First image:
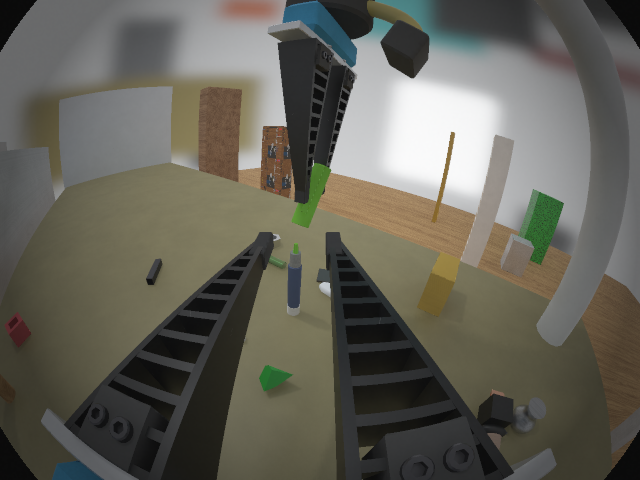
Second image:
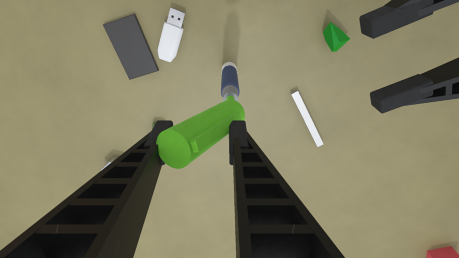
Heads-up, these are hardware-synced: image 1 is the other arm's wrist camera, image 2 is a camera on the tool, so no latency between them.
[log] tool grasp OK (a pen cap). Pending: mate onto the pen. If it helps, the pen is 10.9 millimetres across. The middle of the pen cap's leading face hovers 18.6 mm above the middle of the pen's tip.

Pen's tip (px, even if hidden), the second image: x=230, y=104
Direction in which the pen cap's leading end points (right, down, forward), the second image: [0.43, -0.31, 0.85]
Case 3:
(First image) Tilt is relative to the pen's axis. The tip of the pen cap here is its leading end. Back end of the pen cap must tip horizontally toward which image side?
Left
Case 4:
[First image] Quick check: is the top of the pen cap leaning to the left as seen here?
No.
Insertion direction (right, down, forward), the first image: [-0.10, 0.89, 0.44]
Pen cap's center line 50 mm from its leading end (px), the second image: x=177, y=146
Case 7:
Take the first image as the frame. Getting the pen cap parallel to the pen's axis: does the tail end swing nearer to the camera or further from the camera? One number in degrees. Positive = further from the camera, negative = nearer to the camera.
-20
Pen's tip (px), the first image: x=296, y=243
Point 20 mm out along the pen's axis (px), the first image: x=297, y=222
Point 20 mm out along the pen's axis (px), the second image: x=231, y=118
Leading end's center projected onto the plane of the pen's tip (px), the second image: x=231, y=100
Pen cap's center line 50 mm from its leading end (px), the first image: x=321, y=170
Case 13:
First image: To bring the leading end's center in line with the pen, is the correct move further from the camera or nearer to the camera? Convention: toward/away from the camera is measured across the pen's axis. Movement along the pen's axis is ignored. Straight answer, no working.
Further
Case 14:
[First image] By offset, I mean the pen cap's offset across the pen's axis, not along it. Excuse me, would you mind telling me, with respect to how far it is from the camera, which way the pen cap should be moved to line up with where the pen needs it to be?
Farther from the camera
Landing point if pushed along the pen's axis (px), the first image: x=298, y=244
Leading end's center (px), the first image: x=299, y=224
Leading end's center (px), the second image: x=231, y=113
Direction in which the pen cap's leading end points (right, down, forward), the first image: [-0.36, 0.93, 0.06]
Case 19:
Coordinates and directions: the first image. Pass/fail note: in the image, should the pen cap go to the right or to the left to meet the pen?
To the left
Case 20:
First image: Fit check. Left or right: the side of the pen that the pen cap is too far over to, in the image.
Right
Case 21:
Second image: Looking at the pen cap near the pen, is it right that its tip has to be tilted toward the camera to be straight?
Yes
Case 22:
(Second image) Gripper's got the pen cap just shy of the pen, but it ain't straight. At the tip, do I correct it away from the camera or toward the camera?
Toward
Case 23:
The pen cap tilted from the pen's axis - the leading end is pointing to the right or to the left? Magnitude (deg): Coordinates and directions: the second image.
Right, 25°
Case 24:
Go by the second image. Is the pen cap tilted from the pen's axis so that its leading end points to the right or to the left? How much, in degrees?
Right, 25°
